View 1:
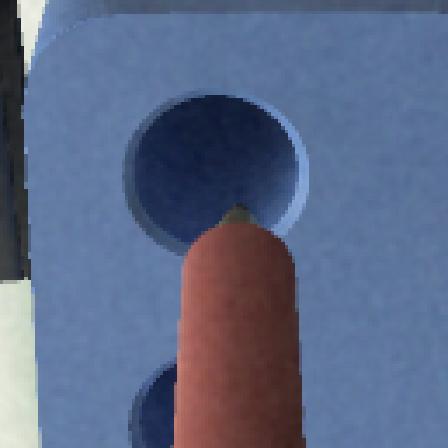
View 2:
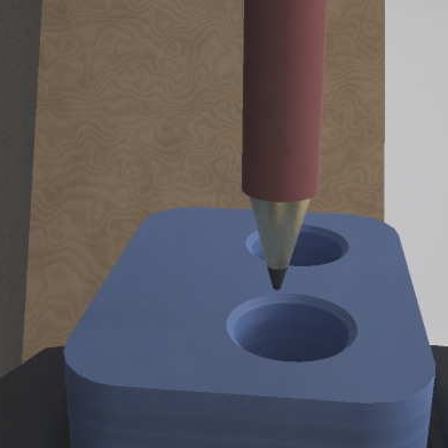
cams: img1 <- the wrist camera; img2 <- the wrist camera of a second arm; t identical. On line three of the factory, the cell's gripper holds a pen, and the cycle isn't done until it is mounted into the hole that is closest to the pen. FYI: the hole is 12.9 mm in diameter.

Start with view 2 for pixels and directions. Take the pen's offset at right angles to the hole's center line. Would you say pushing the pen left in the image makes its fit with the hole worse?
Yes
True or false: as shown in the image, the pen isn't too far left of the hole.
False
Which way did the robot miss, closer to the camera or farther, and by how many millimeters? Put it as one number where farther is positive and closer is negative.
+0.8 mm
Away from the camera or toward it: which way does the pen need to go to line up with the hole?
toward
